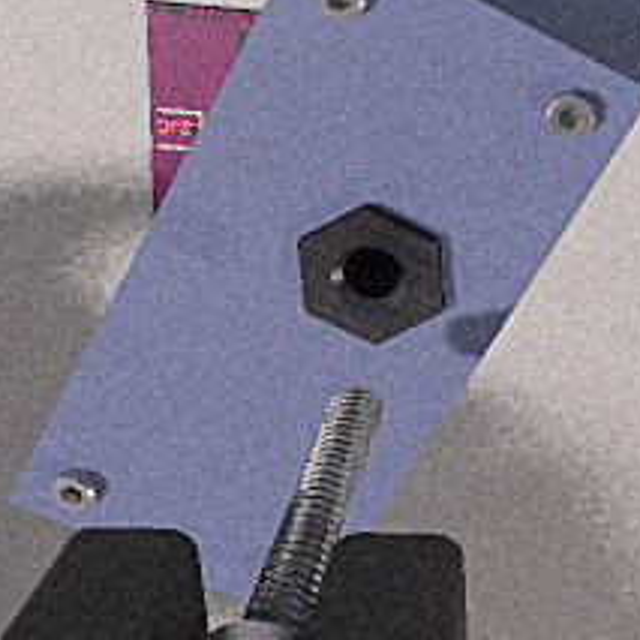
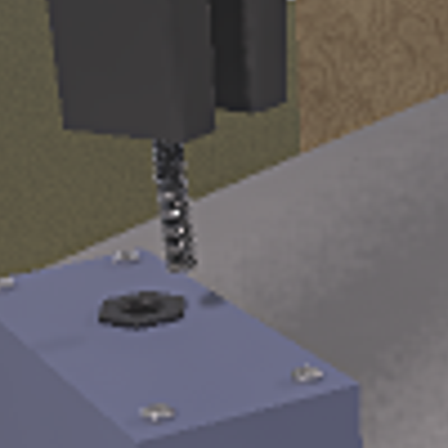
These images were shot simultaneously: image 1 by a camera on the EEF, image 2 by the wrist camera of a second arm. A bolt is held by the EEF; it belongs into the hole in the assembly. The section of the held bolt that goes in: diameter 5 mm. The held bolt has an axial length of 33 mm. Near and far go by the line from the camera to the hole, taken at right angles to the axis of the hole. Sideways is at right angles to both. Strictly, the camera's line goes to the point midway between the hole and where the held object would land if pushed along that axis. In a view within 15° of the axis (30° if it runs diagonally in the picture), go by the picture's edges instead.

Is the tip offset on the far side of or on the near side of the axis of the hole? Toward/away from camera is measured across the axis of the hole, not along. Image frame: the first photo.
far side
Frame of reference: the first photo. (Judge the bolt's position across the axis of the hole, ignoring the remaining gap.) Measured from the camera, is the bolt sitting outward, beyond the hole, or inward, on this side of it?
Outward
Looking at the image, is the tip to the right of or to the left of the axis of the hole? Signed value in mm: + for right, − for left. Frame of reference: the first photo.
2.9
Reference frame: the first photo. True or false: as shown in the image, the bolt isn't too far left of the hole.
True
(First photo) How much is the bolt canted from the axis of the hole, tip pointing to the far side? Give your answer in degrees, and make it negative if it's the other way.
3.7
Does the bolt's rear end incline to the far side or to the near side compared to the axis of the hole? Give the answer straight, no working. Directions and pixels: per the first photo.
near side
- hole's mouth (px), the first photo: (370, 278)
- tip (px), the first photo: (357, 407)
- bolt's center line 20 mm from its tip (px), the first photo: (292, 581)
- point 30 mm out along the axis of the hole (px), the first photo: (273, 536)
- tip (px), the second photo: (182, 269)
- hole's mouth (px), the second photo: (141, 306)
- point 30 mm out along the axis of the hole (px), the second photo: (128, 120)
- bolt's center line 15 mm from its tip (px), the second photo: (170, 174)
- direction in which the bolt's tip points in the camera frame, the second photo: [0.06, 0.93, 0.35]
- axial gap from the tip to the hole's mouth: 7.4 mm
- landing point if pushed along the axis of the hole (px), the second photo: (185, 314)
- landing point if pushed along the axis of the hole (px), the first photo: (376, 352)
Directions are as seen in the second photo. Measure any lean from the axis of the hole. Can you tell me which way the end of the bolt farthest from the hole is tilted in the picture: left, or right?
Left
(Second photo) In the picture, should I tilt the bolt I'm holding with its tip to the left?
Yes
